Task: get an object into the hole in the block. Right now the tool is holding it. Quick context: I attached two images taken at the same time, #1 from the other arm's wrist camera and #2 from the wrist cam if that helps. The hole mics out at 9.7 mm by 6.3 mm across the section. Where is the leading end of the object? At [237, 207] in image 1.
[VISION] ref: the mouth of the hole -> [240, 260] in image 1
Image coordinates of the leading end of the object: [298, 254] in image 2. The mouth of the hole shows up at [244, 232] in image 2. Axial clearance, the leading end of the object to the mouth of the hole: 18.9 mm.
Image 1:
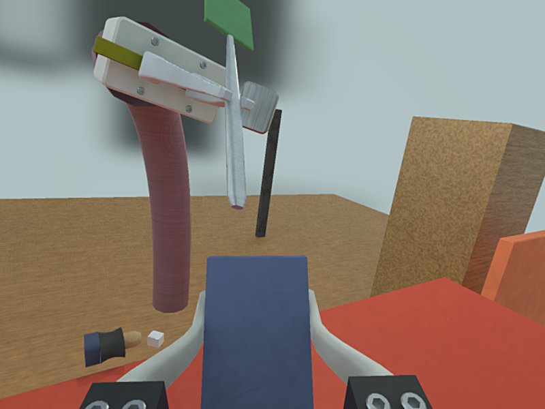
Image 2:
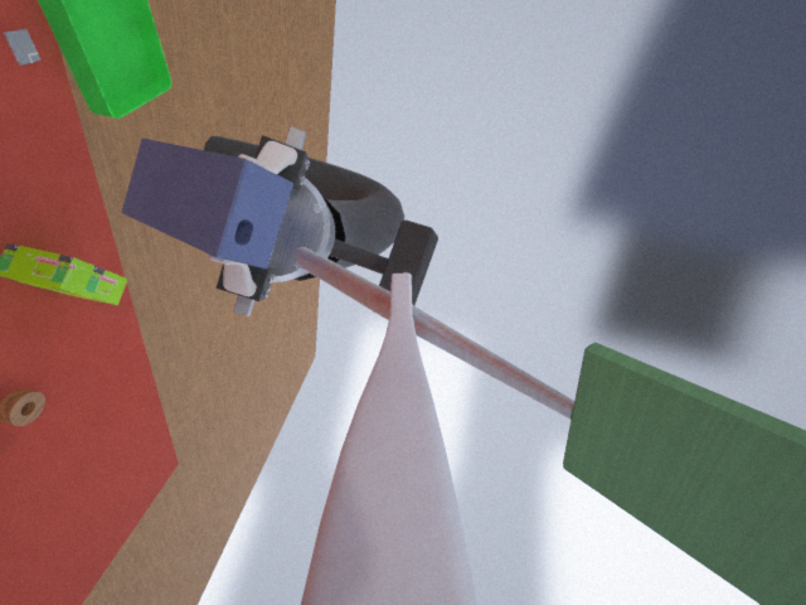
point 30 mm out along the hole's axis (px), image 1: [241, 188]
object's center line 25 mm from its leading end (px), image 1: [235, 154]
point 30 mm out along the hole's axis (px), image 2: [298, 253]
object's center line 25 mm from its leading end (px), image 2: [334, 275]
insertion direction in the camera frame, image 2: [-0.80, -0.32, 0.51]
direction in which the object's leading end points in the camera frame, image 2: [-0.65, -0.35, 0.67]
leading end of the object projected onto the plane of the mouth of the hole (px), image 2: [266, 242]
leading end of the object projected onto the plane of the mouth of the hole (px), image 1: [236, 257]

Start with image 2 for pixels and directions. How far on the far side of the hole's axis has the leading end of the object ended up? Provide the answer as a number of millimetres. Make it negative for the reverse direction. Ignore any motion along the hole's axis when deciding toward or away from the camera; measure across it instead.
10

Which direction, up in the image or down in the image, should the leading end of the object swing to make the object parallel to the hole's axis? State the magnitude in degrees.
5° down

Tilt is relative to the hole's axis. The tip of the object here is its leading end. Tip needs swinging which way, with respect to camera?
Toward the camera.

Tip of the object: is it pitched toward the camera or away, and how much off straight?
Away, 12°

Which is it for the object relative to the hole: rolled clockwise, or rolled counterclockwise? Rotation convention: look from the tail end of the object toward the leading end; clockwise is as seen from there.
counterclockwise

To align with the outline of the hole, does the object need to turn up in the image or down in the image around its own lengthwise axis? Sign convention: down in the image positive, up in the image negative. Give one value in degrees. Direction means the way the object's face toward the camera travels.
-39

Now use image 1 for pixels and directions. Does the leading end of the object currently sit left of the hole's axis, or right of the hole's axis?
left

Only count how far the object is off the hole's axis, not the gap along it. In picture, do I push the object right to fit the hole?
Yes
